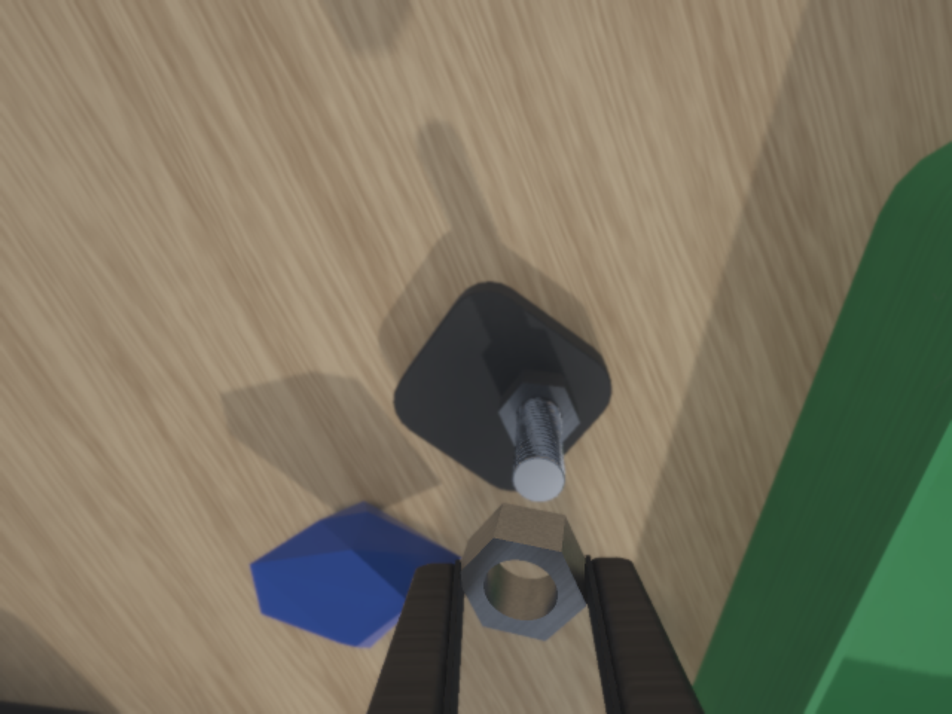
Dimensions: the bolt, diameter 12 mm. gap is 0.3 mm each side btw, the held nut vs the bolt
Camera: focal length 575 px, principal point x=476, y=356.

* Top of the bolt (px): x=538, y=480
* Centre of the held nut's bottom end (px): x=527, y=550
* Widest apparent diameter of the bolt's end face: 52 px
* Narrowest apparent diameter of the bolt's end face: 45 px
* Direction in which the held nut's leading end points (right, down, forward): [0.20, -0.35, 0.92]
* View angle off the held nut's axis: 40°
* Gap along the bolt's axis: 23 mm
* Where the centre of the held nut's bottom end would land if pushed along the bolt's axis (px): x=529, y=481
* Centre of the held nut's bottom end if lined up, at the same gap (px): x=538, y=549
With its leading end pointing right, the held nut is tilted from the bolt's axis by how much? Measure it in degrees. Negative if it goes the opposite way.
6
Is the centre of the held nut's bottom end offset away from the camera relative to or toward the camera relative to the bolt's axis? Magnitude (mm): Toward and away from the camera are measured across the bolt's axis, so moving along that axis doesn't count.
0 mm
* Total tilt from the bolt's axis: 6°
